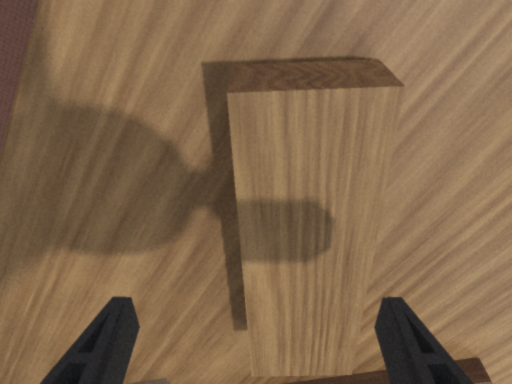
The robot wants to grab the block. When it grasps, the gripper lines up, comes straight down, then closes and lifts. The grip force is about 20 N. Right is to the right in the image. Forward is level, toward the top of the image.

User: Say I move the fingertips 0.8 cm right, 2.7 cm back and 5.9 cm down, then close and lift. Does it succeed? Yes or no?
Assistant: No

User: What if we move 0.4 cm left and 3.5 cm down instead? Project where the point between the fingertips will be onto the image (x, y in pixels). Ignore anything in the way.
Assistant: (246, 245)

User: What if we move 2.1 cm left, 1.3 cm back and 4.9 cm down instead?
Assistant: (213, 244)

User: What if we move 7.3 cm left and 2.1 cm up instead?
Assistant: (18, 369)

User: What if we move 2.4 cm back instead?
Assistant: (255, 352)

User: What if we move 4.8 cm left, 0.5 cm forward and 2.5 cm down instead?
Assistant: (136, 250)

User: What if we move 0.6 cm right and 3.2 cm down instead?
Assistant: (270, 249)

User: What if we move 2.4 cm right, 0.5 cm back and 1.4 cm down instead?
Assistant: (319, 290)
